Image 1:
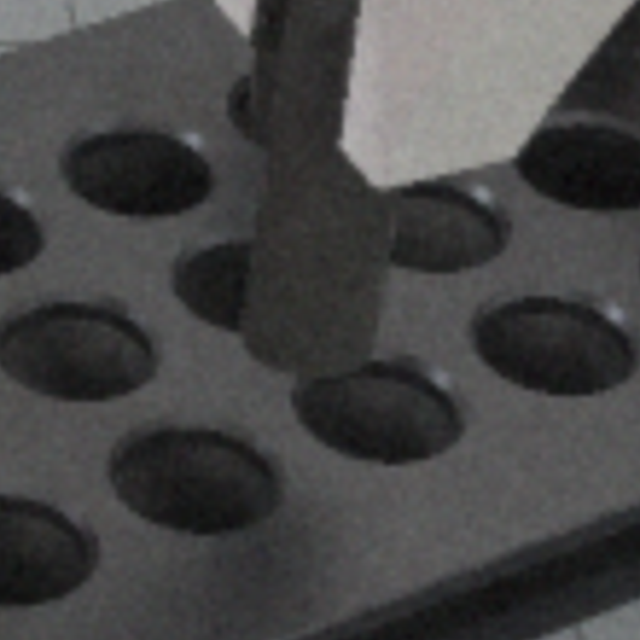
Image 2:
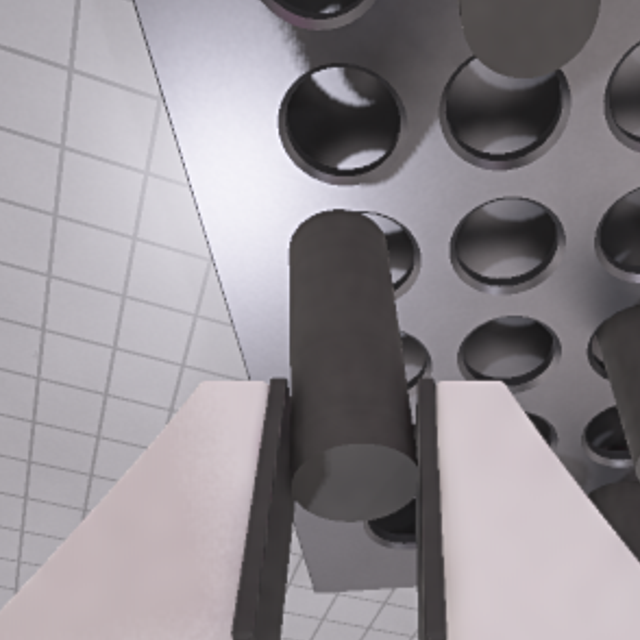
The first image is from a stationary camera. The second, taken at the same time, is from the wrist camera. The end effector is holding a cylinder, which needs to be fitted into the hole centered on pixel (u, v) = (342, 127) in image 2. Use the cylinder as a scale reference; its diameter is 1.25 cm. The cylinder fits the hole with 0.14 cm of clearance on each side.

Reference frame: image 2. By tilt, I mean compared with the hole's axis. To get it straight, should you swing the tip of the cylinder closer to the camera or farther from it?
farther

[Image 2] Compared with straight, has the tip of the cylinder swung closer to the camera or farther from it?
closer

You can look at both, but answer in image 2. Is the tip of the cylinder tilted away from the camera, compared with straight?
No

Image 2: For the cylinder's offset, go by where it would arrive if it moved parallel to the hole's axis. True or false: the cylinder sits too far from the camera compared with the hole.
True

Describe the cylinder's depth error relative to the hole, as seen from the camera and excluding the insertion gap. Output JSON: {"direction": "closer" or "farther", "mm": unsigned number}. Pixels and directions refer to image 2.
{"direction": "farther", "mm": 9.7}

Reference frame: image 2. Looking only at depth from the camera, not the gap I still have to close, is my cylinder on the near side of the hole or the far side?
It's on the far side.

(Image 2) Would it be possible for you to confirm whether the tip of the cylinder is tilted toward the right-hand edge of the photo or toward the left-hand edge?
It is tilted toward the left-hand edge.
